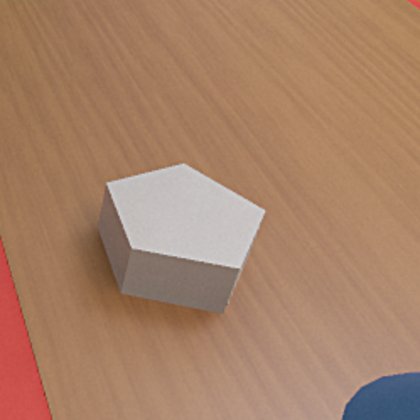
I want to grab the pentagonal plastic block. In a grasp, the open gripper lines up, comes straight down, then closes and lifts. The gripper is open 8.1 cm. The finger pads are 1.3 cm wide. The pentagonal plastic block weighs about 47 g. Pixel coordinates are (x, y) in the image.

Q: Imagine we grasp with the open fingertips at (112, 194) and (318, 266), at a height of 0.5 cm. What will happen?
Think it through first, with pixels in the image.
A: Way in: clear.
The fingers overlap it by 1.8 cm from their tips.
Width at the pads: 4.7 cm
Once gripped, the pads press on it about 20° from head-on.
Weight: about 47 g
Center of mass: (178, 235), 1.9 cm horizontally from the middle of where it's gripped
The pads can hold that.
Answer: It's held firmly, and lifts cleanly.
